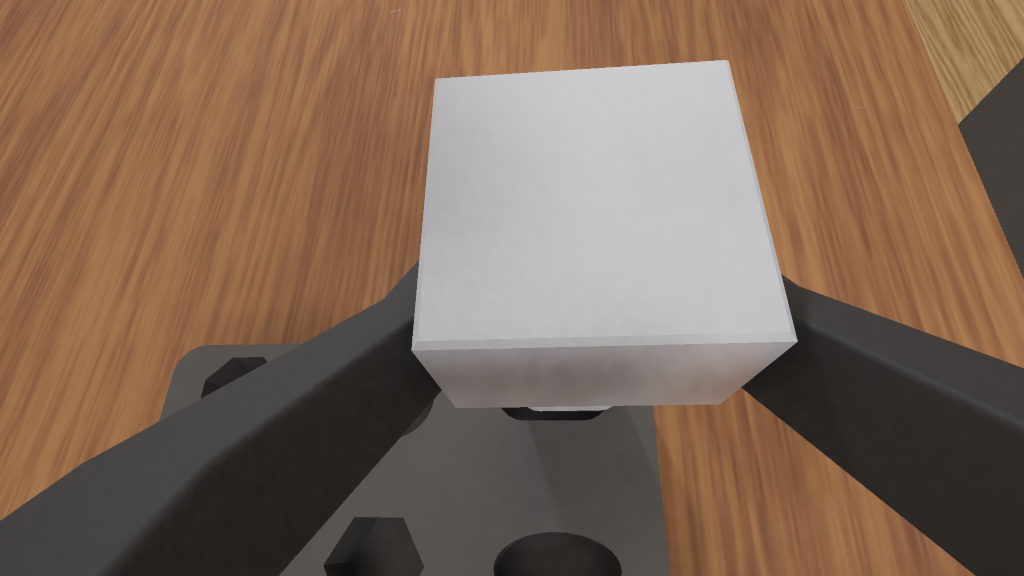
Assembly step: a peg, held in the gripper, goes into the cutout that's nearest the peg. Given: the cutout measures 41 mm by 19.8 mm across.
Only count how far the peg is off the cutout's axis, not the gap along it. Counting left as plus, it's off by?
-6.0 mm
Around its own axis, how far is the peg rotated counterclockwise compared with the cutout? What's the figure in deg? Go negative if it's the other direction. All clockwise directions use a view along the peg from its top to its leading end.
1
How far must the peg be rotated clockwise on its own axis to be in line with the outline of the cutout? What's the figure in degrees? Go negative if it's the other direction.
1
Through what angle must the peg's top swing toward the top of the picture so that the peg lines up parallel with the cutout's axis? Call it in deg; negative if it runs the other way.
0
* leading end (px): [569, 389]
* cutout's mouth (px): [552, 393]
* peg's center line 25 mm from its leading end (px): [570, 370]
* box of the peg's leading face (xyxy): [520, 369, 619, 411]
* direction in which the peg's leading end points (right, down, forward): [0.08, 0.42, 0.90]
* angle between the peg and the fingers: 47 deg
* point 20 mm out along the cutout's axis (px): [552, 378]
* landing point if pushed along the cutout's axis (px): [569, 391]
